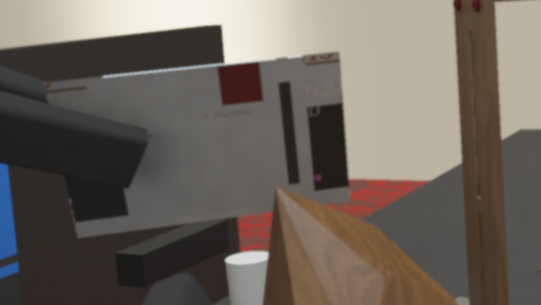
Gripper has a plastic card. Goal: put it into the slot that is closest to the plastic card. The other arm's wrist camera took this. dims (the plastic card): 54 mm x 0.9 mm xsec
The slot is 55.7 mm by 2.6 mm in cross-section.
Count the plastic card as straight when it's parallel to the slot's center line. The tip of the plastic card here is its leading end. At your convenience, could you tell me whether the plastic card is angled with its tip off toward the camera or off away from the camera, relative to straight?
Toward
